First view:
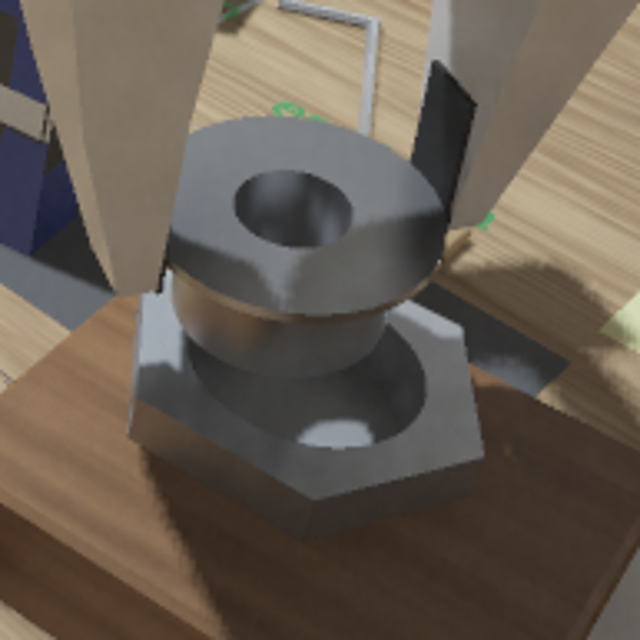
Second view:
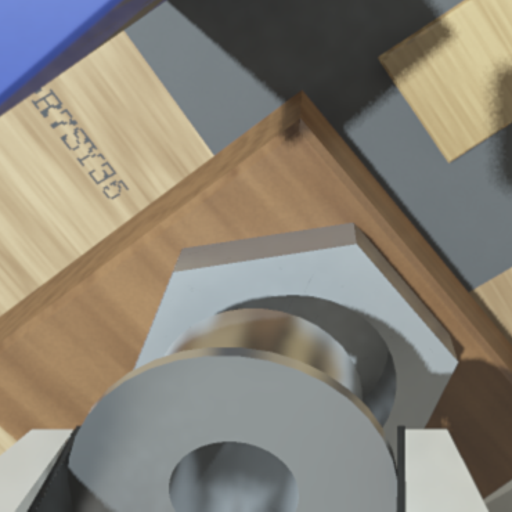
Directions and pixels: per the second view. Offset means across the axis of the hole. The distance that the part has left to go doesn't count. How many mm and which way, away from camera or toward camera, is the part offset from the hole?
5.9 mm toward the camera.
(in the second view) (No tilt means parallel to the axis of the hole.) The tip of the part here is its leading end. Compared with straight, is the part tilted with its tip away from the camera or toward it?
It's tilted with its tip toward the camera.
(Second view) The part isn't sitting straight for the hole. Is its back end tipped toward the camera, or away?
Away
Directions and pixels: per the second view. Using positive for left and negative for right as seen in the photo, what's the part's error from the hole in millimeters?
+5.6 mm
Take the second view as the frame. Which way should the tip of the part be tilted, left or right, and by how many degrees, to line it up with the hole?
Left, 7 degrees
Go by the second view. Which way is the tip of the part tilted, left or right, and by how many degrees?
Right, 7 degrees
